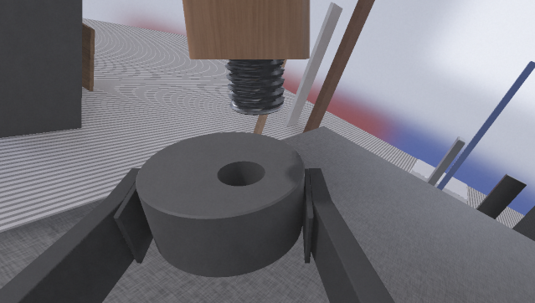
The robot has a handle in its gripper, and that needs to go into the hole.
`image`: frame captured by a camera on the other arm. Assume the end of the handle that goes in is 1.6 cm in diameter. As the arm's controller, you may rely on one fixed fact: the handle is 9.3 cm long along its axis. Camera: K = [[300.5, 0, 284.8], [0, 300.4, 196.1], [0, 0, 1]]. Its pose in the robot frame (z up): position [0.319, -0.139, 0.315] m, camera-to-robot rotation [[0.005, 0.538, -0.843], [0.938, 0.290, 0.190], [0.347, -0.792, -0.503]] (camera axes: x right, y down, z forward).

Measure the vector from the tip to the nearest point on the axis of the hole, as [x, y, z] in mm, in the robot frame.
[-5.6, -7.1, -2.3]
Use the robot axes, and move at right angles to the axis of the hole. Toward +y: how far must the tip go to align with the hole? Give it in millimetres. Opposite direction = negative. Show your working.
Move to the right ≈ -6.6 mm, along [-0.13, 0.93, 0.35]
Move further from the camera ≈ 6.5 mm, along [-0.99, -0.14, 0.01]
y: -6.6 × 0.93 + 6.5 × -0.14 = -7.0 mm
=> -7.0
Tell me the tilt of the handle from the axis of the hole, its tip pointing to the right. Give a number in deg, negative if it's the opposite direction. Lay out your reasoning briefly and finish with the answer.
Tip at (257, 106)
20 mm back along its center line: (252, 26)
If it were straight, that would be at (252, 26)
The difference has a component of 0.0 px to the right
At about 4.05 px/mm, that's 0.0 / 4.05 = 0.0 mm
Its tail end leans asin(0.0 / 20) = 0° that way
=> 0
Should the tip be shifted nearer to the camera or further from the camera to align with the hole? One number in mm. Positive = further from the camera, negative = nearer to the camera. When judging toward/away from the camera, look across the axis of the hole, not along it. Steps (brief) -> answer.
Tip at (257, 106), hole at (241, 172)
Gap along the axis ≈ 25.7 mm
Pushed straight in, it lands at (261, 181)
Its miss has a component of 10.0 px nearer to the camera
Scale that way ≈ 1.54 px/mm
Offset = 10.0 / 1.54 = 6.5 mm
=> 6.5
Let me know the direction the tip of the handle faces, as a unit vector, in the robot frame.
[-0.06, 0.35, -0.94]
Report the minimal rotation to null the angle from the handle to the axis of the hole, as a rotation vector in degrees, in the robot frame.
[0, 0, 0]
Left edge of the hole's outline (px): (217, 174)
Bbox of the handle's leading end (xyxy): [231, 98, 282, 115]
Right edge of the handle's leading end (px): (282, 104)
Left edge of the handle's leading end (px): (231, 107)
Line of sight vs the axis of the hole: 59°
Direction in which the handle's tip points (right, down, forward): [0.00, 0.81, 0.59]
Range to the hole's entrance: 10.7 cm
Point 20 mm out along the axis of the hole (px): (235, 118)
